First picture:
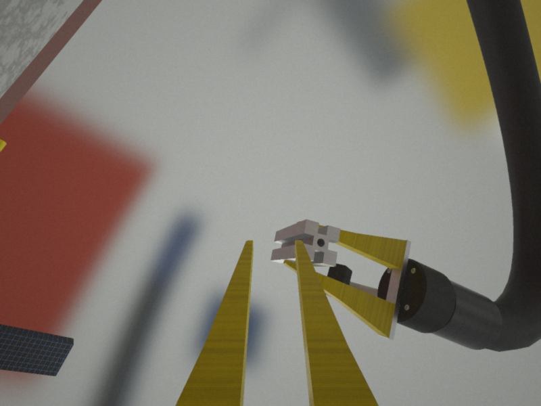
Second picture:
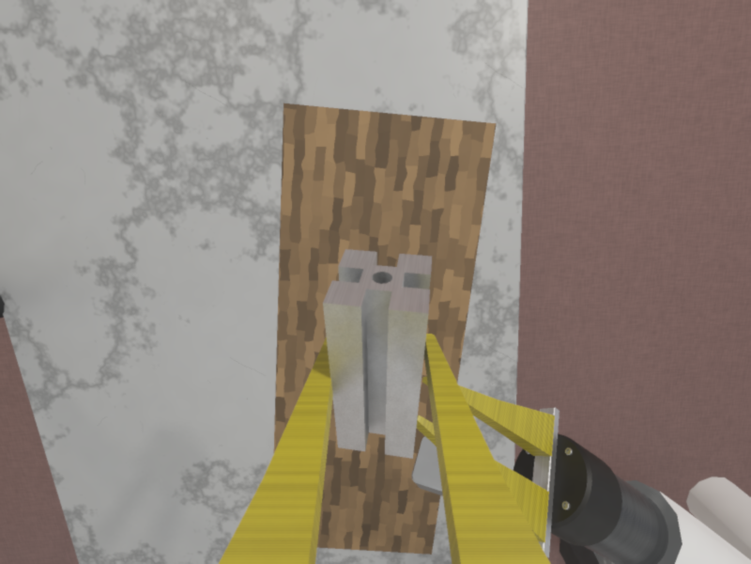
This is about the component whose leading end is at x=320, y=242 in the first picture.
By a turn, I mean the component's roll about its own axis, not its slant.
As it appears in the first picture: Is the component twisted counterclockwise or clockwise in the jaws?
counterclockwise
